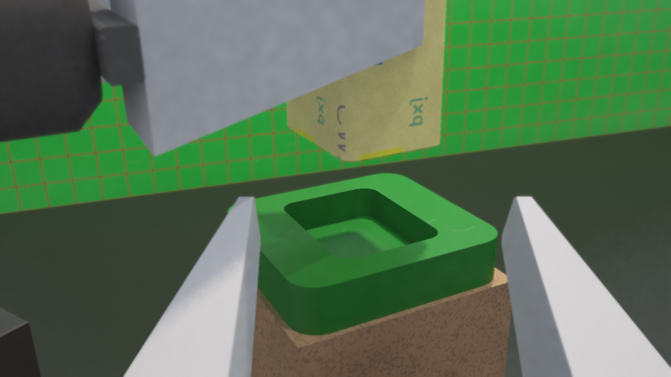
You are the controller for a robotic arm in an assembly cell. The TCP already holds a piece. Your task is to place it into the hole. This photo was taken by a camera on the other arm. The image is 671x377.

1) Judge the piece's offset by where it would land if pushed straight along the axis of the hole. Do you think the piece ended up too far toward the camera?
Yes

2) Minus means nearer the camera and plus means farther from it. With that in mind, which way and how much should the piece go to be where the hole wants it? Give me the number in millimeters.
+1 mm

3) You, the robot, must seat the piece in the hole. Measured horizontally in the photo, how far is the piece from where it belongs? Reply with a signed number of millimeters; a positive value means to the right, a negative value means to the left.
+1 mm
